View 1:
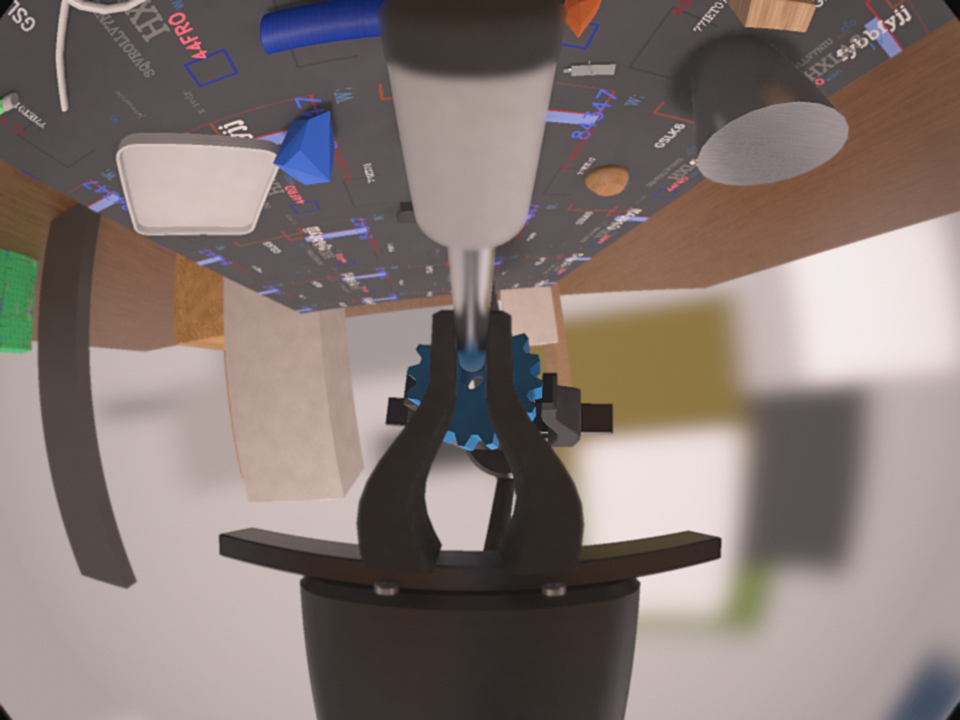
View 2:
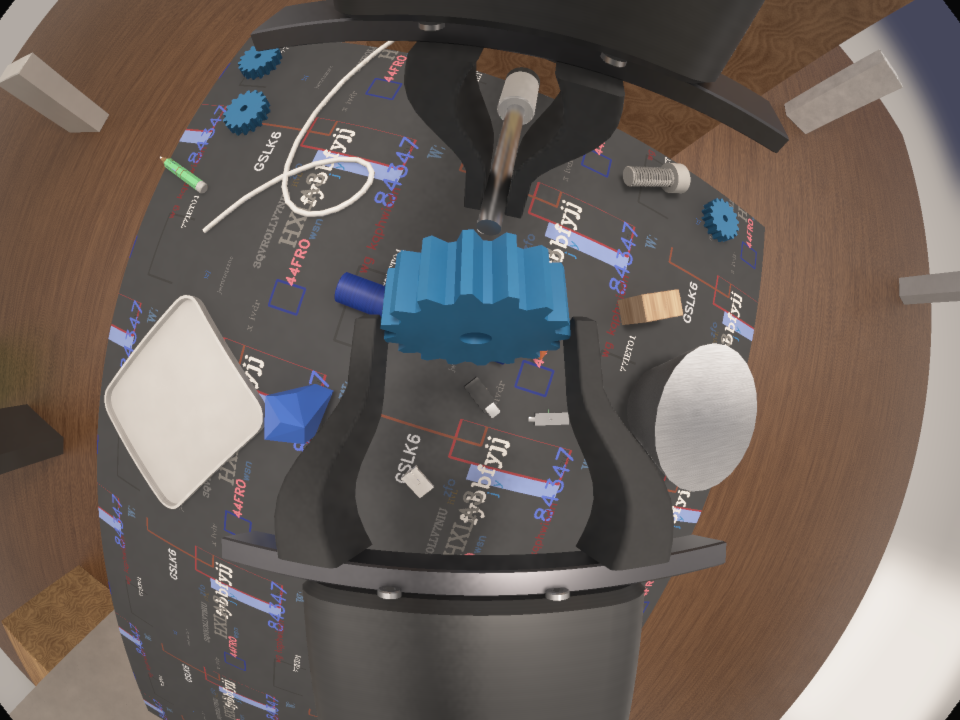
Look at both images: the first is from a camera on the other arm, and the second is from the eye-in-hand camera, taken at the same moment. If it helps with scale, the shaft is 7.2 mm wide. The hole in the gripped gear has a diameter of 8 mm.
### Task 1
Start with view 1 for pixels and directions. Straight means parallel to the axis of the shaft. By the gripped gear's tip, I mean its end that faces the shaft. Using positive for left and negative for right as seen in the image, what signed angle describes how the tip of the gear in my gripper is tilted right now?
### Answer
10°

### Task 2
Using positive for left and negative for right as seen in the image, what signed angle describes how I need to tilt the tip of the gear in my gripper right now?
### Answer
-10°

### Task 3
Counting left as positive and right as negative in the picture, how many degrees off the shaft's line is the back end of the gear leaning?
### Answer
-10°
